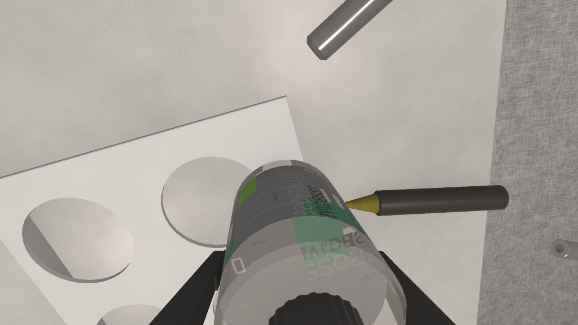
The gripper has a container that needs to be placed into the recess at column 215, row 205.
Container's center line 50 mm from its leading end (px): (297, 261)

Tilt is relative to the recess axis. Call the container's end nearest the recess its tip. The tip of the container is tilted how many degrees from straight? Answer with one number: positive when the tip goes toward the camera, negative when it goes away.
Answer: -8°

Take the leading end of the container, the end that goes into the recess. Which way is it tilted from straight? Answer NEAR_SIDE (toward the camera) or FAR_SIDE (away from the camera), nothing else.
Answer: FAR_SIDE
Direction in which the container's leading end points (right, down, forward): [-0.10, -0.27, 0.96]
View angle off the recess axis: 31°

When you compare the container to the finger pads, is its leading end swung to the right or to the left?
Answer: Left
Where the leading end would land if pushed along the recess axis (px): (285, 202)

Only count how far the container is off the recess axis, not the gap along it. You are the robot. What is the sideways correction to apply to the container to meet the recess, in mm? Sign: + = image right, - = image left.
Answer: -36.9 mm
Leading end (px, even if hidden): (285, 208)
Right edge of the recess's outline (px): (267, 206)
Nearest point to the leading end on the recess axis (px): (213, 211)
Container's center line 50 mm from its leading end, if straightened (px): (296, 276)
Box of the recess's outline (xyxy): [161, 156, 267, 247]

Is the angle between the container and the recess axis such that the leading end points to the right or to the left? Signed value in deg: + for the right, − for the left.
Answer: 0
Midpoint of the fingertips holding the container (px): (297, 256)
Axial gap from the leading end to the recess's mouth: 6.4 mm
